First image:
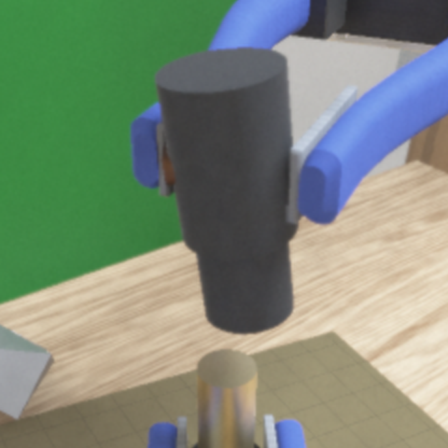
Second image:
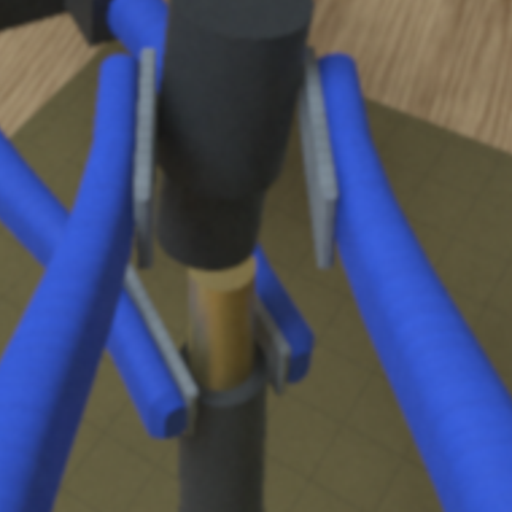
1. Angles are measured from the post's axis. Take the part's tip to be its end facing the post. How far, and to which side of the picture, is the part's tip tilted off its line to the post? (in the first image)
6.8° to the right

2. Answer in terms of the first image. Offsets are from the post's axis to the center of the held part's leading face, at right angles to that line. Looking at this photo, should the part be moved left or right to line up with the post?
It should be moved left.

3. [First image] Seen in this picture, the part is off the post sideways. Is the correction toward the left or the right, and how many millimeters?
Toward the left, 4 mm

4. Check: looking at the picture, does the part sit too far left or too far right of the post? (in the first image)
Too far right

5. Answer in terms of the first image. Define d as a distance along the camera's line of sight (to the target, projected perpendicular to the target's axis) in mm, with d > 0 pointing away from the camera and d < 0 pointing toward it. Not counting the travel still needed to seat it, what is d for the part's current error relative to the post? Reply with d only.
3

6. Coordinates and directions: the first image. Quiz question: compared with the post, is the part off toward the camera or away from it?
Away from it

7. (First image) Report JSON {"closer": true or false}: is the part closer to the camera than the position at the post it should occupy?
{"closer": false}
